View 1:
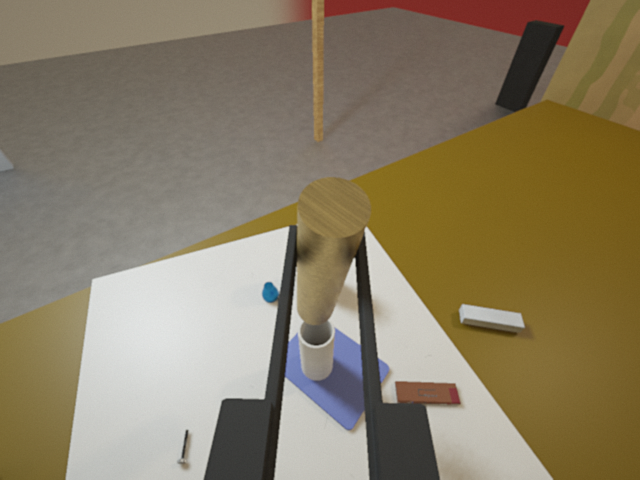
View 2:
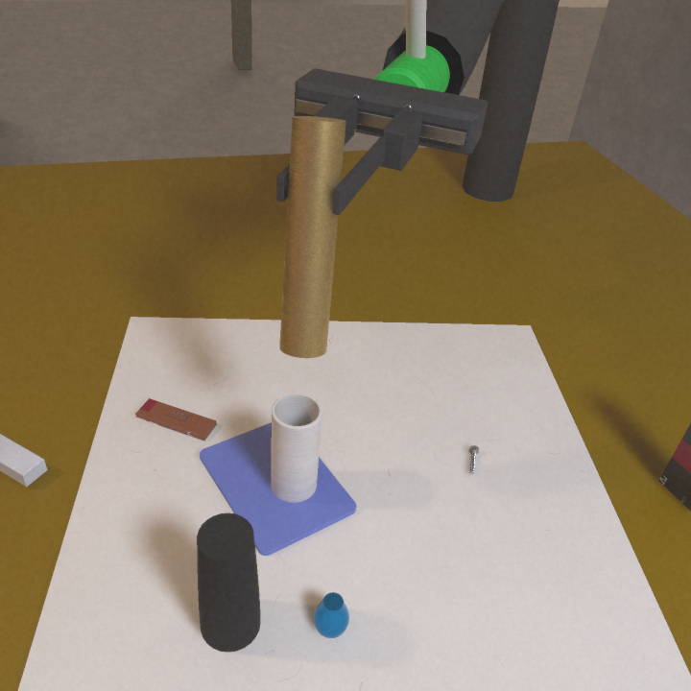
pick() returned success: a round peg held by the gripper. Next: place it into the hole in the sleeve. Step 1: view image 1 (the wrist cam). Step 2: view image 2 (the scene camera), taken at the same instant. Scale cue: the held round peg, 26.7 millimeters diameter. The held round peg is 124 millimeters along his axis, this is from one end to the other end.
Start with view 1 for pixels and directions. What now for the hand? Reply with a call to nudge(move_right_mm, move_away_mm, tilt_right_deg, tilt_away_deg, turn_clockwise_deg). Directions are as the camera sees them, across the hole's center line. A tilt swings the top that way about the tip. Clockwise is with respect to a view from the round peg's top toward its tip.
nudge(0.5, 4.9, -4, 16, 0)

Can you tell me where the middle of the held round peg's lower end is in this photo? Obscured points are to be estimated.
(315, 306)

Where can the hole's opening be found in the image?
(316, 330)

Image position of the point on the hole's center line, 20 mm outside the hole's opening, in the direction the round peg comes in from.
(316, 317)

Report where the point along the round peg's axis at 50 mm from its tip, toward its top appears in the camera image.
(320, 280)

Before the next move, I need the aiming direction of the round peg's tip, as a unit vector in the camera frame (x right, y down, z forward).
[-0.07, 0.48, 0.87]

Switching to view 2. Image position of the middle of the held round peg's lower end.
(303, 348)

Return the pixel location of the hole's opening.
(297, 410)

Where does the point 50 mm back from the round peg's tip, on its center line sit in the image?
(309, 263)

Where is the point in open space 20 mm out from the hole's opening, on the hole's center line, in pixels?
(298, 385)

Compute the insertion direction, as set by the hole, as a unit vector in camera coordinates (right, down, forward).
[-0.07, 0.77, 0.63]

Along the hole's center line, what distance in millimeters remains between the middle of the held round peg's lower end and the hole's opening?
43.9 mm

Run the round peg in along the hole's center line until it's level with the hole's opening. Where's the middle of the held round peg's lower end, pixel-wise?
(300, 405)

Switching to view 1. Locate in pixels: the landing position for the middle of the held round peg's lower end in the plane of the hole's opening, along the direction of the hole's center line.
(315, 335)

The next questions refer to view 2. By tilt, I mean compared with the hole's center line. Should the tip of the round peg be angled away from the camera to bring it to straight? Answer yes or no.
yes

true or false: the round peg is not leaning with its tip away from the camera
true

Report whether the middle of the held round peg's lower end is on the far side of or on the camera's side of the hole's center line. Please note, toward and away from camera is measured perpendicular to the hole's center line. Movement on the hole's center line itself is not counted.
far side

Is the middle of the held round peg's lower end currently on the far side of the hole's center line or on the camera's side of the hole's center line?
far side
